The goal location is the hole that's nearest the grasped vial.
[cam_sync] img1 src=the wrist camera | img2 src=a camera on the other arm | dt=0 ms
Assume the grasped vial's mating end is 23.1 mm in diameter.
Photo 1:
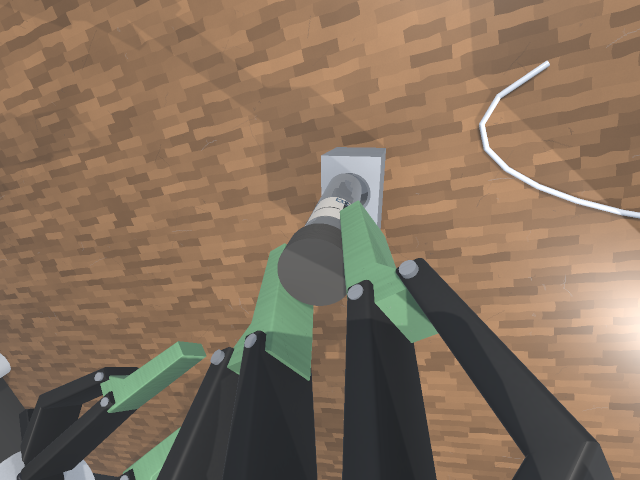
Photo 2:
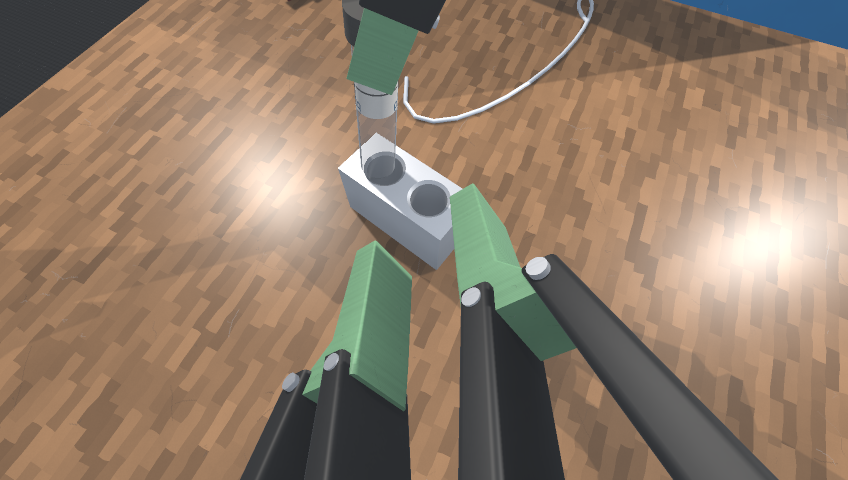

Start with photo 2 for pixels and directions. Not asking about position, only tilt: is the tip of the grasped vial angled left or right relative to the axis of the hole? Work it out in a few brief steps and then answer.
Tip at [377, 165]
50 mm back along its center line: [376, 110]
If it were straight, that would be at [369, 113]
The difference has a component of 7.6 px right
At about 1.77 px/mm, that's 7.6 / 1.77 = 4.3 mm
Its tail end leans asin(4.3 / 50) = 5° that way, so its tip points left
Answer: Left
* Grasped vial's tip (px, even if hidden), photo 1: [344, 190]
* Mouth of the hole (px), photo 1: [349, 194]
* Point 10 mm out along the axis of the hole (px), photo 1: [346, 197]
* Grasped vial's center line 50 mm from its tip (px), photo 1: [335, 215]
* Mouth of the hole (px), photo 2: [384, 168]
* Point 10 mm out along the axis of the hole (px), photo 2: [383, 159]
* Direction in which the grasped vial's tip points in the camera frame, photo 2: [-0.09, 0.48, 0.87]
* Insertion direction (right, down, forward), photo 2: [-0.02, 0.44, 0.90]
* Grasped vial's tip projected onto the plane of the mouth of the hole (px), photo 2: [378, 168]
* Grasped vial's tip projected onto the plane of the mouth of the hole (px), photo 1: [345, 188]

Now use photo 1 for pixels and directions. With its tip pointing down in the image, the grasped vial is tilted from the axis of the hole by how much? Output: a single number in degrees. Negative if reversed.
-2
